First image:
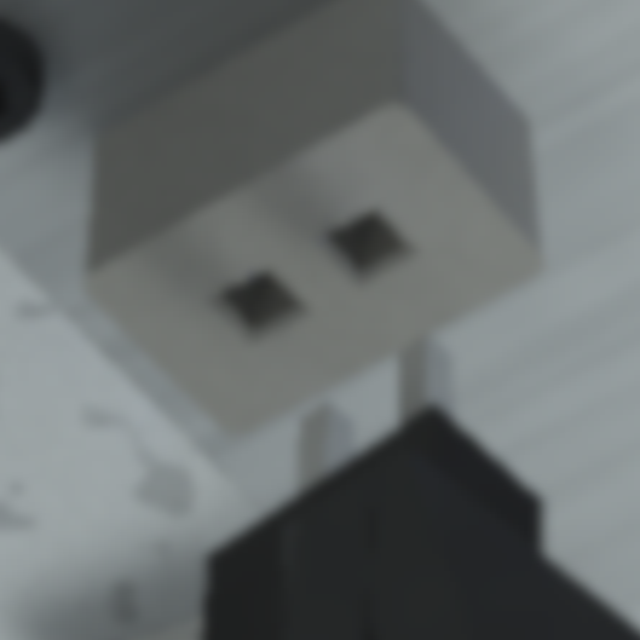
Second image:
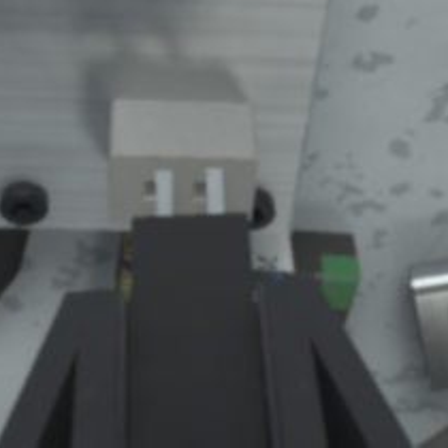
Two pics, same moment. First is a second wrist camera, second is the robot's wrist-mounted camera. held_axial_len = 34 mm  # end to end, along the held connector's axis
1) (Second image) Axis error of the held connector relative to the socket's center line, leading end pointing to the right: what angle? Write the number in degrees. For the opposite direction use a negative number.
0
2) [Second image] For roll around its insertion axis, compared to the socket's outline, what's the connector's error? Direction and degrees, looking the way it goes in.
Counterclockwise 6°
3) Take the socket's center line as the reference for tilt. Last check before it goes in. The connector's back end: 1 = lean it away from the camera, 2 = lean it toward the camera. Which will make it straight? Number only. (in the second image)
2
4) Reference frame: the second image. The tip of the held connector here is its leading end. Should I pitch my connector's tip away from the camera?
Yes.
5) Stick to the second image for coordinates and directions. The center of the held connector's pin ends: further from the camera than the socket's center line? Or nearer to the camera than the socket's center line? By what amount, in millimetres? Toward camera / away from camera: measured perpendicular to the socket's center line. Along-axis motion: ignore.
nearer, 5 mm
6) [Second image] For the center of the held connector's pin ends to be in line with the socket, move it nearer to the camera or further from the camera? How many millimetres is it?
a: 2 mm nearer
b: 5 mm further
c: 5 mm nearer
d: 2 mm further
b
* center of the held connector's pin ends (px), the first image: (375, 388)
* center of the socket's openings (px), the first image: (312, 275)
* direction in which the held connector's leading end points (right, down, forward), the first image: [0.02, -0.44, 0.90]
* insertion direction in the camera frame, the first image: [-0.01, -0.47, 0.88]
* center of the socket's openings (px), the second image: (181, 191)
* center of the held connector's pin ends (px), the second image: (188, 174)
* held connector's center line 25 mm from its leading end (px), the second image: (196, 403)
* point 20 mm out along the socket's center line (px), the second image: (187, 357)
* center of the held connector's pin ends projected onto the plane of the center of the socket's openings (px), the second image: (188, 160)
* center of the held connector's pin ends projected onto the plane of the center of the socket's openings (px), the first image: (374, 352)
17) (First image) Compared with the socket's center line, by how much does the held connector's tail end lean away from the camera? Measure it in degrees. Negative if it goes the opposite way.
-2
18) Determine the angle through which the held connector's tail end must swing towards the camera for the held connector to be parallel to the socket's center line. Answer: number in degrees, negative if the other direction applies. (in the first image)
-2
